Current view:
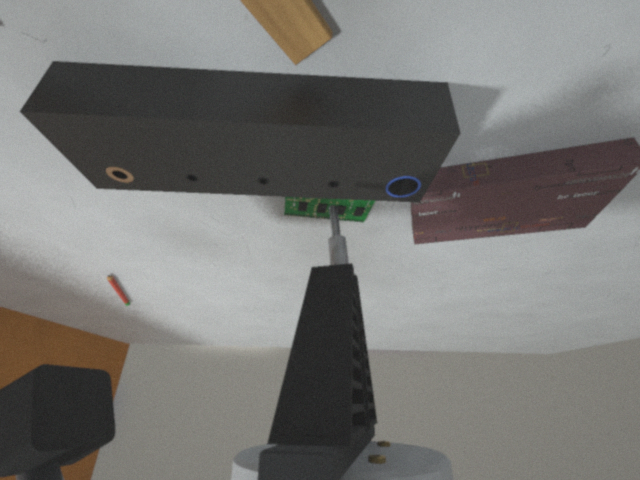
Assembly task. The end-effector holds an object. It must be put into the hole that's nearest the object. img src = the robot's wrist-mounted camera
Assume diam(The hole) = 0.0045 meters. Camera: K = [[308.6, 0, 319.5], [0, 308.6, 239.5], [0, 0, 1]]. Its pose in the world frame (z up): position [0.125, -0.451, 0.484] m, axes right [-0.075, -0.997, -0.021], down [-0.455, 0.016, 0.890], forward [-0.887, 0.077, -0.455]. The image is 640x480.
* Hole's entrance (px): (333, 184)
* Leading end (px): (333, 206)
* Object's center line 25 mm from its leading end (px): (338, 253)
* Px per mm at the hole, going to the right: 2.0
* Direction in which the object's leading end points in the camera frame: [-0.07, -0.88, 0.47]
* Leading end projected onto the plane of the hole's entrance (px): (333, 182)
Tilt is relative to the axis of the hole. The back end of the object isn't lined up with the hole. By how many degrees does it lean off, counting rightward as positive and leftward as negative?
+5°
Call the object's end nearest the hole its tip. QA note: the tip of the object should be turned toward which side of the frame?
Right
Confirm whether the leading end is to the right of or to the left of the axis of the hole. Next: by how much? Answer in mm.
Left, 0.2 mm
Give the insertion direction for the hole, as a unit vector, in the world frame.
[0.00, 0.00, -1.00]
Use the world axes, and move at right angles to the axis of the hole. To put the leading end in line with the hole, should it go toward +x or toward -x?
-x
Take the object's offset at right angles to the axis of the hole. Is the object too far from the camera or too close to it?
Too close to the camera, by 1.8 mm.
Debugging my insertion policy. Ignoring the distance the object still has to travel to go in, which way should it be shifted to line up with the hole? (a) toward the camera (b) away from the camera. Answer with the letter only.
b
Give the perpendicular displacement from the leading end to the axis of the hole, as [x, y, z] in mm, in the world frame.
[-1.8, -0.1, 0.0]
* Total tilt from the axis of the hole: 5°
